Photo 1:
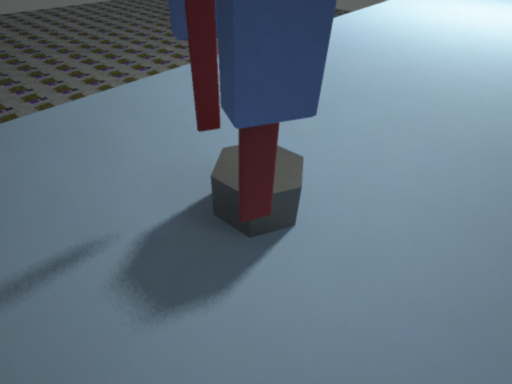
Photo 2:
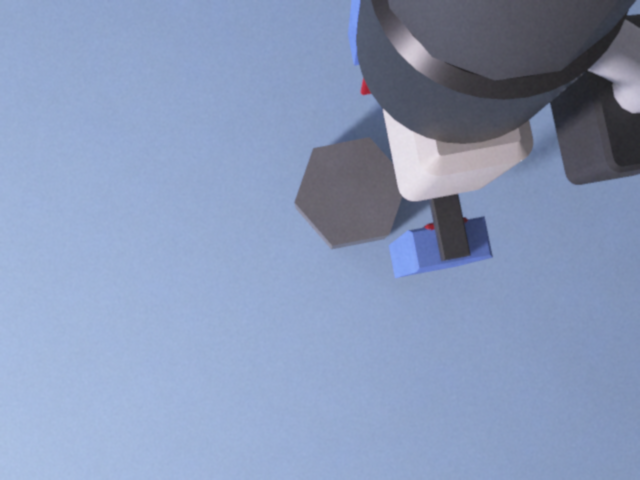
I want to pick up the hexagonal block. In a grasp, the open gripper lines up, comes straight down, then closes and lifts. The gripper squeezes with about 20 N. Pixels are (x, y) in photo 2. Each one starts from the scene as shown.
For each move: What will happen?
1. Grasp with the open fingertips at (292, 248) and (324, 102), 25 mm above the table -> It slips out of the fingers as they lift.
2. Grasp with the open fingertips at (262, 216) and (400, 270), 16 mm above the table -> It slips out as the fingers close.
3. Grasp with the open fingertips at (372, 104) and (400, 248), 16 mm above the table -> It slips out as the fingers close.
